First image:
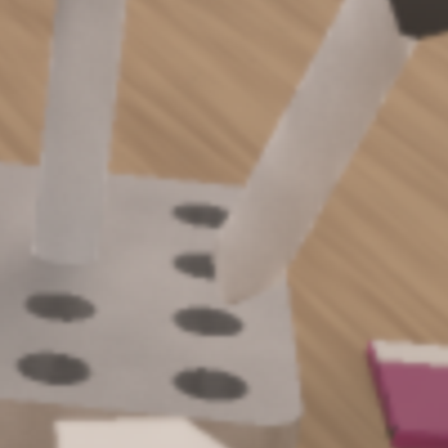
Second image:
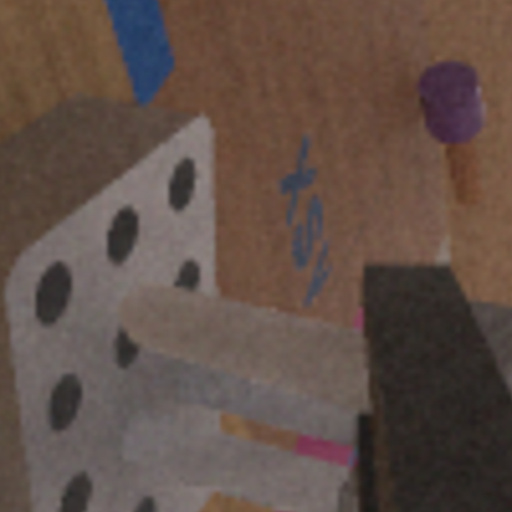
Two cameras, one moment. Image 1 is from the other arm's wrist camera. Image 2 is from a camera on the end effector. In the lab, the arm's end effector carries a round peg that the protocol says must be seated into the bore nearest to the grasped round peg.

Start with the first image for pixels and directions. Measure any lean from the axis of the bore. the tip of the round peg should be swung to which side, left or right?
right
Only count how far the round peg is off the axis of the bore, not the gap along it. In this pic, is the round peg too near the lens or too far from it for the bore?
Too near
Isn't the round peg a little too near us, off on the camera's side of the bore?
Yes
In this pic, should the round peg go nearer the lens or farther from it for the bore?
Farther
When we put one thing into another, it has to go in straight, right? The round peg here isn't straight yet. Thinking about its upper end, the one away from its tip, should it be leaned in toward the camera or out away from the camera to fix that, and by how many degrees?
Out away from the camera, 11 degrees.
